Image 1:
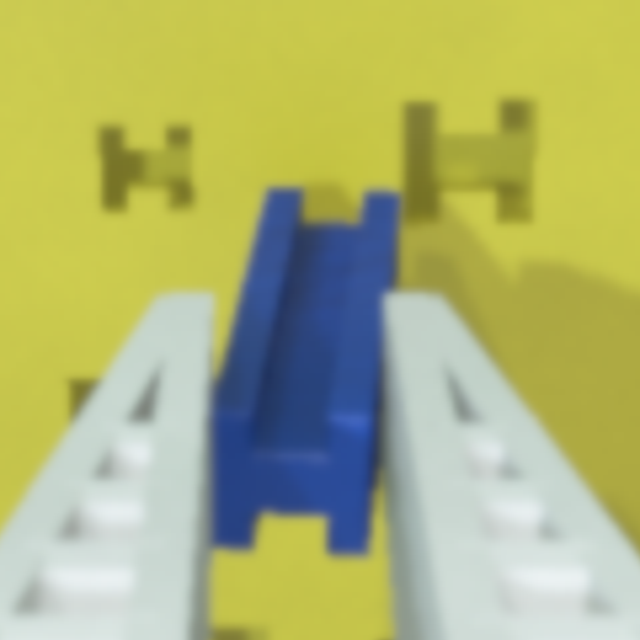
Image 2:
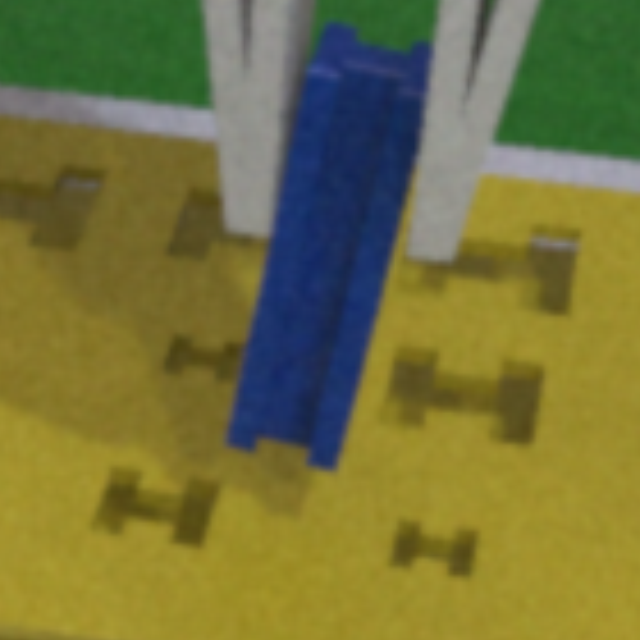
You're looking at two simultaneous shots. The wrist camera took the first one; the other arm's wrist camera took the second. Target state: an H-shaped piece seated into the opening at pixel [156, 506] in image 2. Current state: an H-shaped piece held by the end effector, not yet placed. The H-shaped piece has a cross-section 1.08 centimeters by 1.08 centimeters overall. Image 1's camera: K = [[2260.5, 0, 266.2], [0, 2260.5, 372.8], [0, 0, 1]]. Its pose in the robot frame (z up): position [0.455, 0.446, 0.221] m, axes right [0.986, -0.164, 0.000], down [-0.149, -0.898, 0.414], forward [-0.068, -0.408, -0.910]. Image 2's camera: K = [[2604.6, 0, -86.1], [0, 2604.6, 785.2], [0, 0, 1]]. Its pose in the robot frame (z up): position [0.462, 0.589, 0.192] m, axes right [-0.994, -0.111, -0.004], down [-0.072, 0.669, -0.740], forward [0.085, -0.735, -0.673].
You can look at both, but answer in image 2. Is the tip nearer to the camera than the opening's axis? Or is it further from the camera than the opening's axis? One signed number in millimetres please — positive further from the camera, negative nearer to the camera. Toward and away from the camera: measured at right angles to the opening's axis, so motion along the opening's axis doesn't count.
3
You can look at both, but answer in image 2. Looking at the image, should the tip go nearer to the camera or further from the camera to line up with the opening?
nearer
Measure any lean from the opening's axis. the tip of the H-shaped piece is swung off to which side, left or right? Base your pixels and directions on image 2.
left
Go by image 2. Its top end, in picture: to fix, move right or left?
left
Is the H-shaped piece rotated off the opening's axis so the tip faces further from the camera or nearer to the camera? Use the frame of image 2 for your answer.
nearer
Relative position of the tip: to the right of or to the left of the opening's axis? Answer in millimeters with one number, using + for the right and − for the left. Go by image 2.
12
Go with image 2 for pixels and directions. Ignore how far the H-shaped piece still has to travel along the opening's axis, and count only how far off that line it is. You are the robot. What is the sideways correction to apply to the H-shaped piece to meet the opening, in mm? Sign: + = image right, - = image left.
-12 mm
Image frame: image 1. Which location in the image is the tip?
(333, 248)
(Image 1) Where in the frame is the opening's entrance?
(468, 162)
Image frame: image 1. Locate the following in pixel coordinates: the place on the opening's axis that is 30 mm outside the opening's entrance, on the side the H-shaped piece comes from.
(502, 300)
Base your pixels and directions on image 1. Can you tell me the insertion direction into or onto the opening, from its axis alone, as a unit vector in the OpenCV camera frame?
[0.00, -0.41, 0.91]
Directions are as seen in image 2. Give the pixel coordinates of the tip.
(288, 432)
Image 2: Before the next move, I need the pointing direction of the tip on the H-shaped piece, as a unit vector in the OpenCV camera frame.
[-0.11, 0.75, 0.65]
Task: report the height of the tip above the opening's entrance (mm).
8
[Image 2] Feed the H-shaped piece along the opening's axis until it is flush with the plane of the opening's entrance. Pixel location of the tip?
(281, 497)
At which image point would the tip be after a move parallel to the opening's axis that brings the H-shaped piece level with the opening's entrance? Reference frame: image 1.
(330, 215)
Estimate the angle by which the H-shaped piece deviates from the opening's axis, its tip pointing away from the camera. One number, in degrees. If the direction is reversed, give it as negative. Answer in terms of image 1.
-2
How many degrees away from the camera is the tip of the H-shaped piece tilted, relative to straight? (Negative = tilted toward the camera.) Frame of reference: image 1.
-2°
